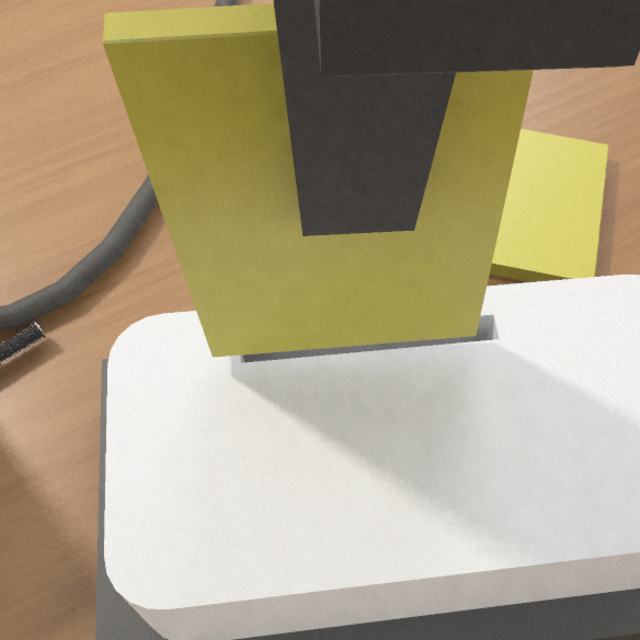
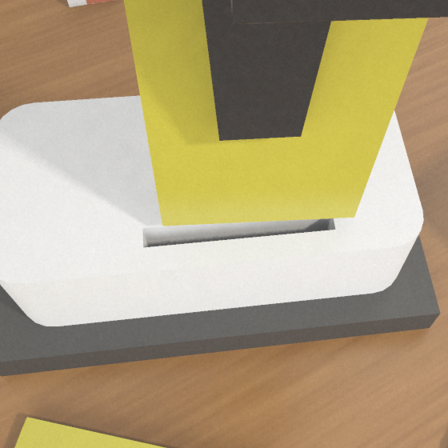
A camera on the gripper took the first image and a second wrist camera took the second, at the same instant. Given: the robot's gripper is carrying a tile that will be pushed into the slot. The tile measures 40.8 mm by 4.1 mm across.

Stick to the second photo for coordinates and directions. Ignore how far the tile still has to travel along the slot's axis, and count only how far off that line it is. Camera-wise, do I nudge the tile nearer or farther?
nearer
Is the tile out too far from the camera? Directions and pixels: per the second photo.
Yes
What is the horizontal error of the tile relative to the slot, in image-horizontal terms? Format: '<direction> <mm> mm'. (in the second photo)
right 4.2 mm
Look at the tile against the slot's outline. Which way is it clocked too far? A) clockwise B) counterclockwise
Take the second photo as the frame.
A
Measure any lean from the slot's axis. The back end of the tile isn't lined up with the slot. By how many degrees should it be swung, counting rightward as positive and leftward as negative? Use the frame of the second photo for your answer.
-2°
